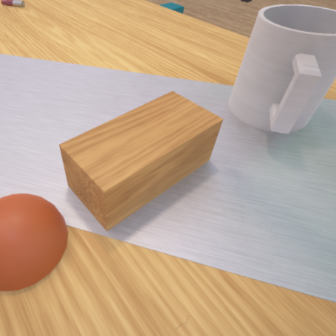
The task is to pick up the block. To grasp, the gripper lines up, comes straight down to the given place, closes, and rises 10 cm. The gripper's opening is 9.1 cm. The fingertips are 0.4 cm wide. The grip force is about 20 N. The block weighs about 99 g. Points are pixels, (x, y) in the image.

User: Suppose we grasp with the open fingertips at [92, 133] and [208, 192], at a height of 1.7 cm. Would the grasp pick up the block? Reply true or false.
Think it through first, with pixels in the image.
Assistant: Way in: clear.
The fingers overlap it by 2.1 cm from their tips.
Width at the pads: 4.7 cm
Once gripped, the pads press on it about 15° from head-on.
Weight: about 99 g
Center of mass: [143, 153], 0.4 cm horizontally from the middle of where it's gripped
The pads can hold that.
Answer: true
